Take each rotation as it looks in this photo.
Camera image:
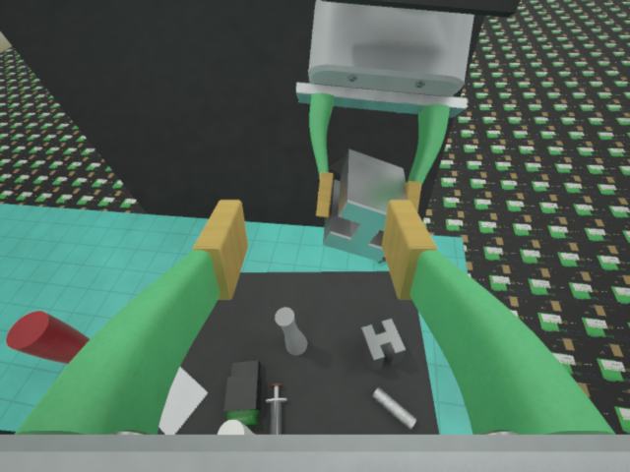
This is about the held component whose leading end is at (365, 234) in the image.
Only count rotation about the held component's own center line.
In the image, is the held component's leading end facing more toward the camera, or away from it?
toward
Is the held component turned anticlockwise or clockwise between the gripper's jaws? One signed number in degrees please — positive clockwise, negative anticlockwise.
+16
